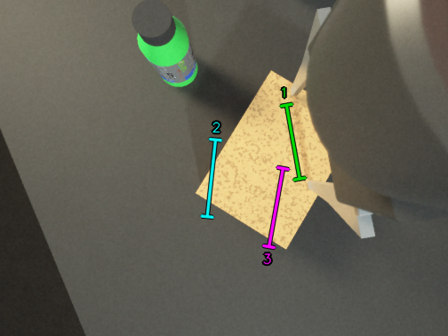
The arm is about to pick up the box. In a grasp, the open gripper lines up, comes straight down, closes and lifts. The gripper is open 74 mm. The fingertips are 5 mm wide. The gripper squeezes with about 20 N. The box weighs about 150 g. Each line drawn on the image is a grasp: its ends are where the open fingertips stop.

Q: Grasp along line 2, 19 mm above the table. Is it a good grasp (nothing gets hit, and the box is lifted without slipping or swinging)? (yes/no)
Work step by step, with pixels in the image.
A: Open fingertips: (207, 216) and (215, 139)
Way in: clear.
The fingers overlap it by 32 mm from their tips.
They meet a corner or a slope.
That's too steep for friction to hold.
Answer: no
